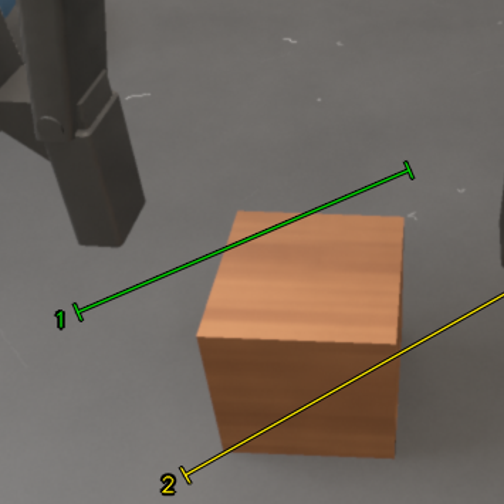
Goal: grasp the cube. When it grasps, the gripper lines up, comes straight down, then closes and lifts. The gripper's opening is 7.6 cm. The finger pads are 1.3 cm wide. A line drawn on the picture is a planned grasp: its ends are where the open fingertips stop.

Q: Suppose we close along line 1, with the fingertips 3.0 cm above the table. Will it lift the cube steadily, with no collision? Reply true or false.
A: false
